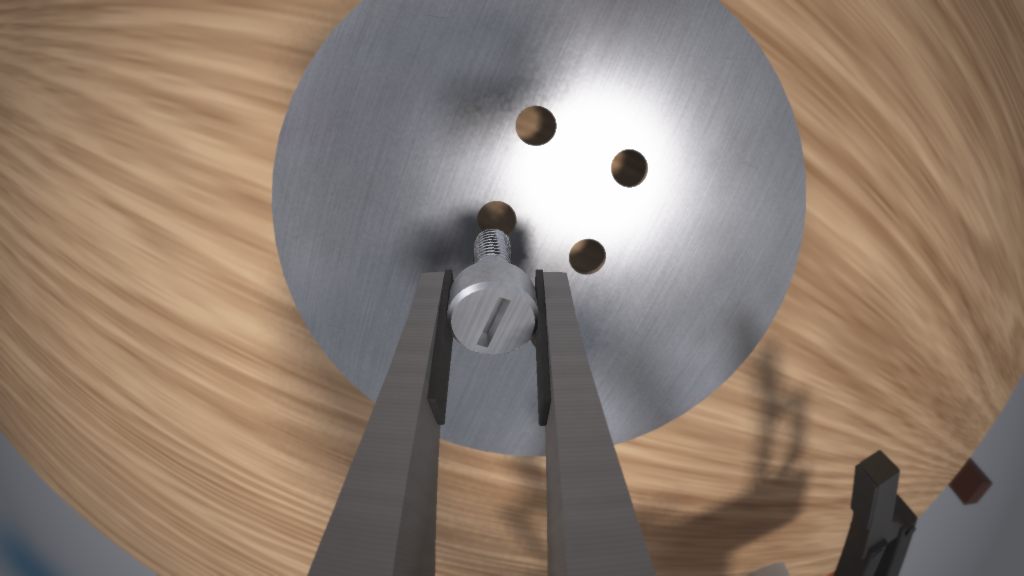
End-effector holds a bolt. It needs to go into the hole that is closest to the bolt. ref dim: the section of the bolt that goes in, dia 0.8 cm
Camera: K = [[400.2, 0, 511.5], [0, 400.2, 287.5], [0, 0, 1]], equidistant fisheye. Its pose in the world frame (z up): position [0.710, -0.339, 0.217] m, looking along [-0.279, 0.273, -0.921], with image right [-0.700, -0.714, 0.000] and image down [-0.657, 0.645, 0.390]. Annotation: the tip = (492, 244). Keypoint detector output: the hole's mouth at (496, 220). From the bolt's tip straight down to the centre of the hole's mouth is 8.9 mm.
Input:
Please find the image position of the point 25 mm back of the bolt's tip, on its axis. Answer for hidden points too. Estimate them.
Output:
(492, 311)
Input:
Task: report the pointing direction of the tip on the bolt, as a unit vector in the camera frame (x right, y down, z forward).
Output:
[-0.05, -0.55, 0.84]
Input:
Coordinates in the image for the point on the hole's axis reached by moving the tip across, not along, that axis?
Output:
(495, 229)
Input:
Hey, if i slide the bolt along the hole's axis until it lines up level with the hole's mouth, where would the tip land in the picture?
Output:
(494, 233)
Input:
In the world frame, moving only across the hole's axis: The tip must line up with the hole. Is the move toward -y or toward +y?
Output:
-y
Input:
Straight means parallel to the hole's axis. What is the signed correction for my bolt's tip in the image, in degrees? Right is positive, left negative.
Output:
2.6°
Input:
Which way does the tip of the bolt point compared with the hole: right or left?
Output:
Left
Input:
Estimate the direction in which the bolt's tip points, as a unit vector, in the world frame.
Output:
[0.16, -0.09, -0.98]
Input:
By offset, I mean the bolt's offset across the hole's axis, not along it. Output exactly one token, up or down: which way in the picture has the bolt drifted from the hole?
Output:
down
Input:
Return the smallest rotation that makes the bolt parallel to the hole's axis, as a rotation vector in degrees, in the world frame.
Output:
[5, 9, 0]
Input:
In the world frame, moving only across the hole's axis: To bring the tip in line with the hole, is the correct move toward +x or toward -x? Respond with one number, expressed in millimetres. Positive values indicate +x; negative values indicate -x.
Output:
2
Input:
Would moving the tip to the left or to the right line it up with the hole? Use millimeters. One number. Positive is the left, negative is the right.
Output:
-1
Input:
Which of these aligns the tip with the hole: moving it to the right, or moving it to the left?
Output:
right
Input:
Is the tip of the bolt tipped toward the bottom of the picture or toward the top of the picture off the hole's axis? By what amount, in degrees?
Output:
up, 10.1°
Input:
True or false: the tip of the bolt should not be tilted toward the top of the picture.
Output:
True
